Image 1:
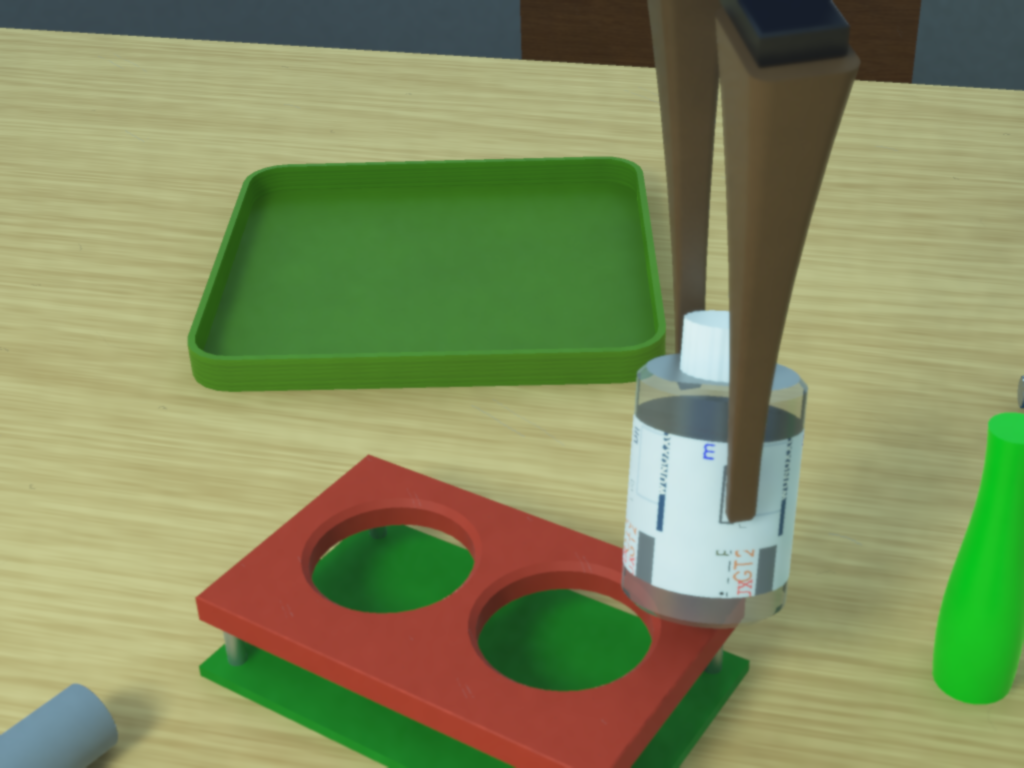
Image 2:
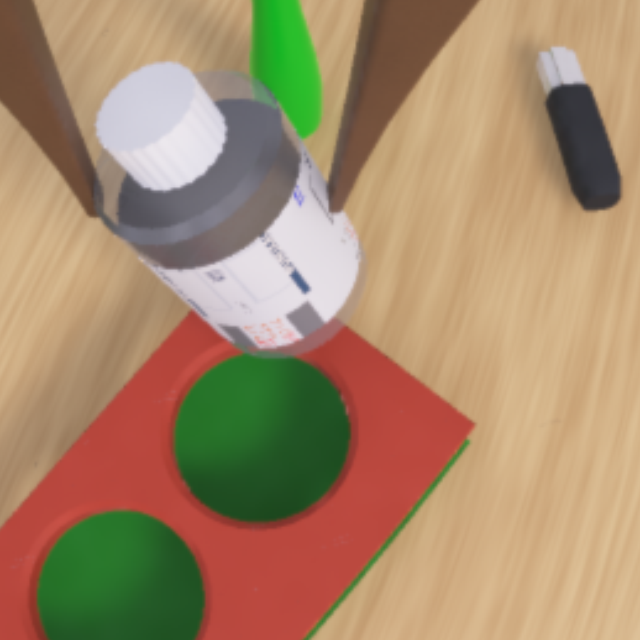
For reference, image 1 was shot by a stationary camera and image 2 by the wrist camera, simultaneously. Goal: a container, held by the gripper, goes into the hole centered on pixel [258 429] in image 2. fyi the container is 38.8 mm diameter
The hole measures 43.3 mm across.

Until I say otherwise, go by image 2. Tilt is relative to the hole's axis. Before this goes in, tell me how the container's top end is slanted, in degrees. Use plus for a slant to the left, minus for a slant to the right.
+15°
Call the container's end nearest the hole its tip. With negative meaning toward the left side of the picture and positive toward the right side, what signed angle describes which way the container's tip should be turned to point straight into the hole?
-15°
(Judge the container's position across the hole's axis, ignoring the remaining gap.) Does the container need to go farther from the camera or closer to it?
Closer to the camera, by 28.8 mm.
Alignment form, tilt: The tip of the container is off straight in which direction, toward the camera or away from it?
The tip is off straight by 11° toward the camera.
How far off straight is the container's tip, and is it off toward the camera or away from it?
11°, toward the camera
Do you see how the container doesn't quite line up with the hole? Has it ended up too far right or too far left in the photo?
It's ended up too far right.
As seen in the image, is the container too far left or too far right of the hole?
Too far right
